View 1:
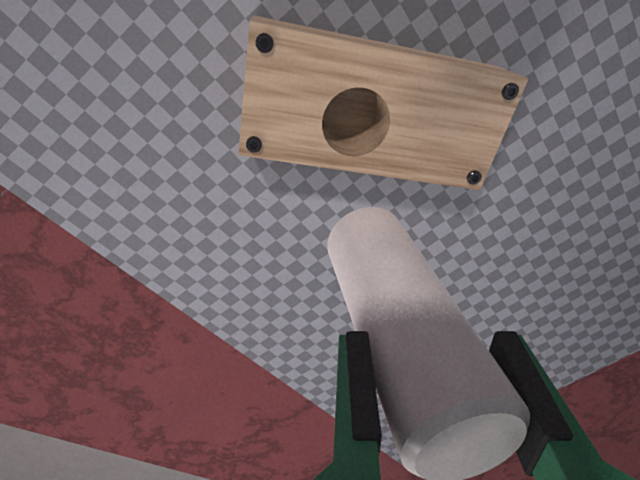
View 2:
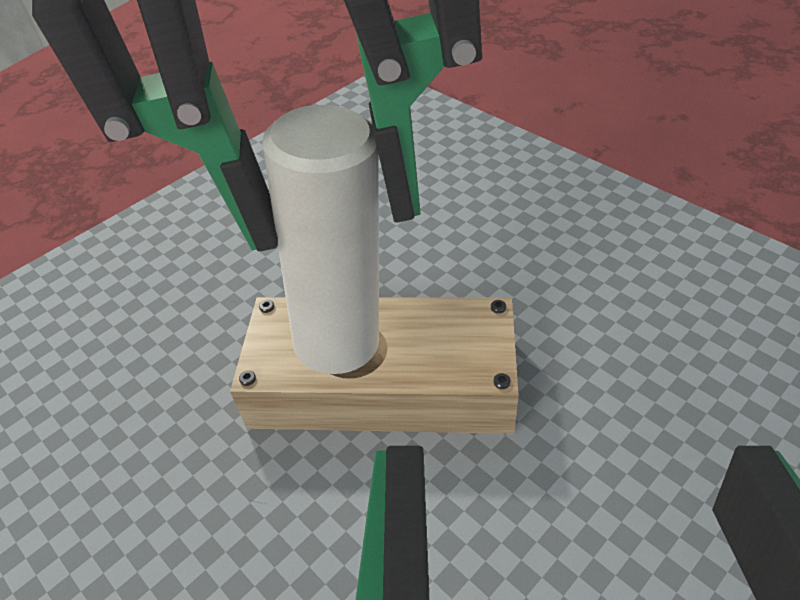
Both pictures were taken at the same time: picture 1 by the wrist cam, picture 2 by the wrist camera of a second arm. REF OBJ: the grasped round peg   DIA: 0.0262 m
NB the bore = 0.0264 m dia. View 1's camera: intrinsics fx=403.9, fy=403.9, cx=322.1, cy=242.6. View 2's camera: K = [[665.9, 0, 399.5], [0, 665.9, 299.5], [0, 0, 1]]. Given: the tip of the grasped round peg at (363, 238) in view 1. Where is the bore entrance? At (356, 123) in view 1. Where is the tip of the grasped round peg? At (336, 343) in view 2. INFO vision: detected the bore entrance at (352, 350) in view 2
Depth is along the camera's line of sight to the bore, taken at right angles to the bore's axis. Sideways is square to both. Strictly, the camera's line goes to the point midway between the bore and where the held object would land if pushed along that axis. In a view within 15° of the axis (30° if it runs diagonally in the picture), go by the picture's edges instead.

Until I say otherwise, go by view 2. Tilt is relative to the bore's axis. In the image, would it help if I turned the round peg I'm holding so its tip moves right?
Yes

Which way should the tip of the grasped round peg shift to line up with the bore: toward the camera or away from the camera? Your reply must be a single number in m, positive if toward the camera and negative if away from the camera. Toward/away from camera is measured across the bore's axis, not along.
-0.027

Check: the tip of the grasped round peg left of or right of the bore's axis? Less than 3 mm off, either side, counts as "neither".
Left

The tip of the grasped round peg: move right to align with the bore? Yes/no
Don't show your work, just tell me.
Yes
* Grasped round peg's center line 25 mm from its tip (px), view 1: (387, 284)
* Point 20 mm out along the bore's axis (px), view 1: (365, 141)
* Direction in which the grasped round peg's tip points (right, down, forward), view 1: [-0.19, -0.54, 0.82]
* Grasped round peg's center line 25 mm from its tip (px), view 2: (332, 286)
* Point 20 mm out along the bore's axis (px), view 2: (345, 315)
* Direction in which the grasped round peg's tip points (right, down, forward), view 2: [-0.02, 0.68, 0.73]
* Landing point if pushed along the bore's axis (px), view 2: (351, 412)
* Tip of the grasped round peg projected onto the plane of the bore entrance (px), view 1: (347, 189)

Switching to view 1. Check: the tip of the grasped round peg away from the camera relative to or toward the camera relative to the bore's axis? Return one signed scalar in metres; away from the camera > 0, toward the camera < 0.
0.024

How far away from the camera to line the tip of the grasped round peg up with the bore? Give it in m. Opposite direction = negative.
-0.024
